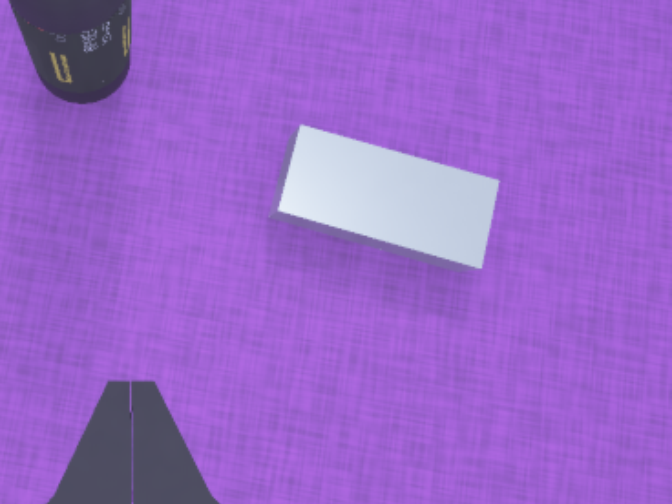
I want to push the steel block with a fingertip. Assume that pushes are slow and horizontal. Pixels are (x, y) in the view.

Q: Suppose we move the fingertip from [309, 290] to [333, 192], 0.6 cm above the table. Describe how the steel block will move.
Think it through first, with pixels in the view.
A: In the view, it goes mostly up.
The center of mass is at [380, 199].
The push's line passes left of the center of mass.
Pushing up, left of the center of mass, turns it clockwise.
Answer: It slides, and turns clockwise by about 25° (seen from above).
